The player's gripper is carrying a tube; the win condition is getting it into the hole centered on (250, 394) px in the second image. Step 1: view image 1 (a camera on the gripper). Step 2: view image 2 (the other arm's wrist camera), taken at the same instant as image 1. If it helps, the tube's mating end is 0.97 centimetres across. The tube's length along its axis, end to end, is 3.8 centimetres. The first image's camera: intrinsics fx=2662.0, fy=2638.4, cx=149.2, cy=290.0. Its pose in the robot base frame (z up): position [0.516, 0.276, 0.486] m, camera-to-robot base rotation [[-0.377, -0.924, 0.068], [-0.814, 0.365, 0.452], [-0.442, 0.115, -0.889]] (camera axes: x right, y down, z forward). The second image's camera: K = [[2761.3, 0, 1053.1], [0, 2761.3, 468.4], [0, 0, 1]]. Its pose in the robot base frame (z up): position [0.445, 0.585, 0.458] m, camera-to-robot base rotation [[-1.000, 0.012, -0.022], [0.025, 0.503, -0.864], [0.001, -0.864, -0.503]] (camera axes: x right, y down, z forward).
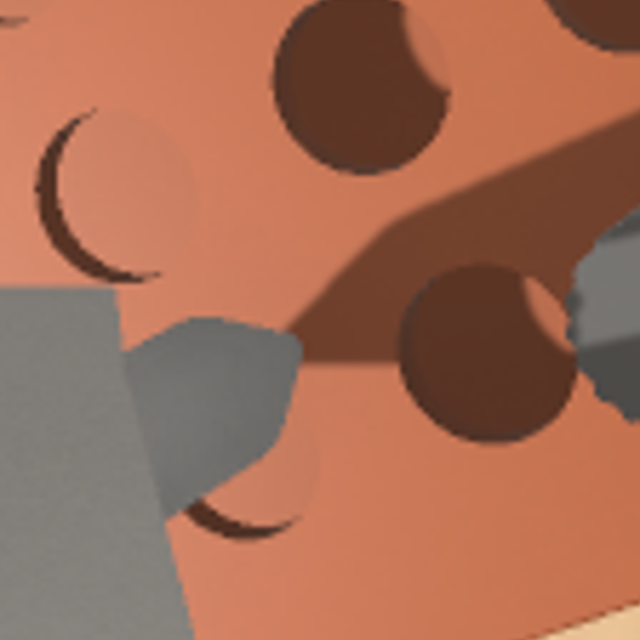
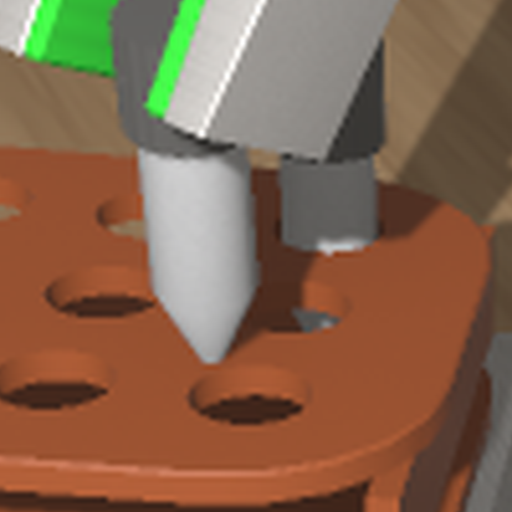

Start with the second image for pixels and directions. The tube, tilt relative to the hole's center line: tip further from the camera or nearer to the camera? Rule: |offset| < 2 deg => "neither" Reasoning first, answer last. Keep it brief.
If it were straight, the tube would be seen about 62° from end-on
It's seen about 53° from end-on
Its tail end leans 62 - 53 = 9° nearer to the camera, so its tip points further from the camera
=> further
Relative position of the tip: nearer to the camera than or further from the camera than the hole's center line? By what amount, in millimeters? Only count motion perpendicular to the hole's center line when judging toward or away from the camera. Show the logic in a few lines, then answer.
The second image: tip at (212, 355), hole at (250, 394)
The first image: tip at (285, 350), hole at (236, 455)
Let g be the gap along the axis, d the offset away from the second image's camera, and s the offset to the right in the second image
s ≈ -3.4 mm
In the second image it looks 3.9 mm out along the axis: 0.87 g + 0.49 d = 3.9
In the first image it looks -6.4 mm out along the axis: 0.46 g - 0.89 d - 0.04 s = -6.4
Solving: g = 0.3 mm, d = 7.5 mm
=> further, 7.5 mm
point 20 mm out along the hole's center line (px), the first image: (107, 546)
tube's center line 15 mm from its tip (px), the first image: (163, 424)
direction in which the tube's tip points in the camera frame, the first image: [0.52, -0.27, 0.81]
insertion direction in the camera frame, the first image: [0.40, -0.21, 0.89]
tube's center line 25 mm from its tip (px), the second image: (192, 137)
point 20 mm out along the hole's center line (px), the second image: (241, 203)
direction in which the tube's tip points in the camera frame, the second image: [-0.12, 0.77, 0.63]
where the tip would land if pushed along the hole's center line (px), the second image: (212, 358)
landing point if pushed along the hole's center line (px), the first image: (287, 349)
